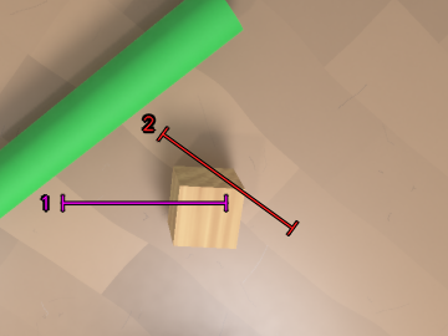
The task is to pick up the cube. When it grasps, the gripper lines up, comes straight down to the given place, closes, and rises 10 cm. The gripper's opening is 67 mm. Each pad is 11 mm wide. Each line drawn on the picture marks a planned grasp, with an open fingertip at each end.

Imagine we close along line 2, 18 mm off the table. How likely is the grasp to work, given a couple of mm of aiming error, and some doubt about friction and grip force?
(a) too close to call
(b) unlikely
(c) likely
b
